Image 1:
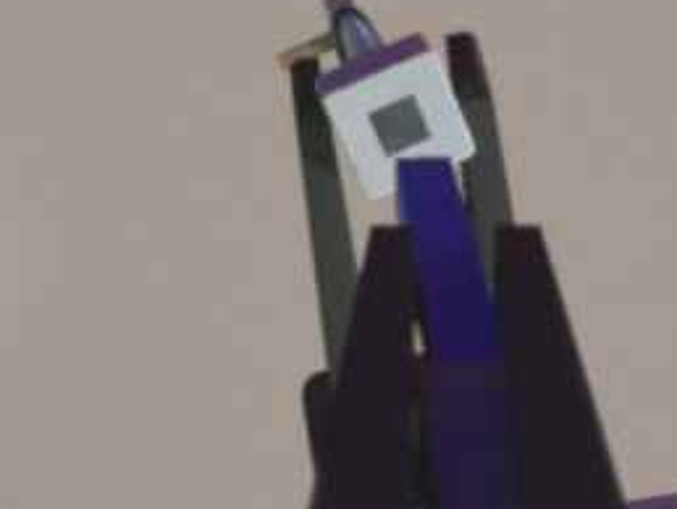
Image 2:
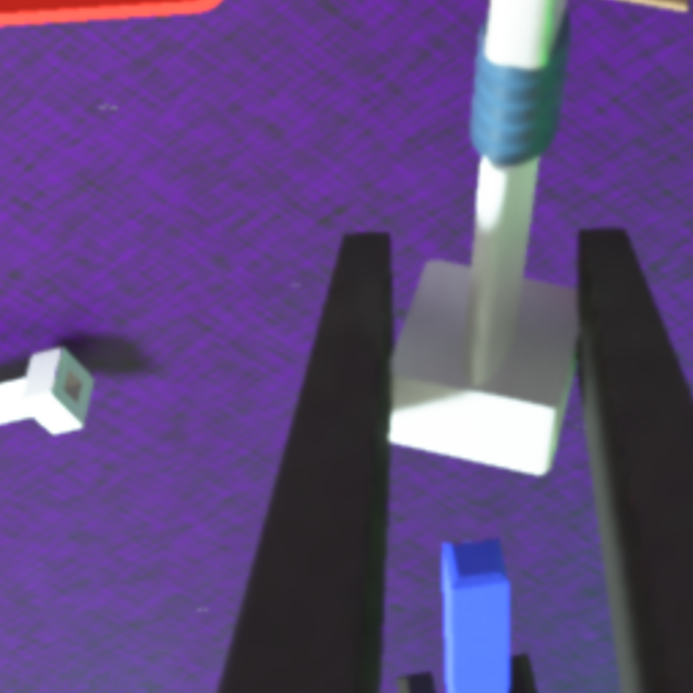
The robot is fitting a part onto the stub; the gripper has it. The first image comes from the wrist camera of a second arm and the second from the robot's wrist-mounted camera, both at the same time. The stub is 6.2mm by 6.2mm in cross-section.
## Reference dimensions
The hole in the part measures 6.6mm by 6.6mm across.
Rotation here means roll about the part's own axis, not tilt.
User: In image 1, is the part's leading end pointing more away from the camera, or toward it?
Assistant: Toward
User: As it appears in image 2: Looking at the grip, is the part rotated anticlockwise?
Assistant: No
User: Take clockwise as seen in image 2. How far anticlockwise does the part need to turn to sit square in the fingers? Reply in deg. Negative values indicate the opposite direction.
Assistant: 13.7
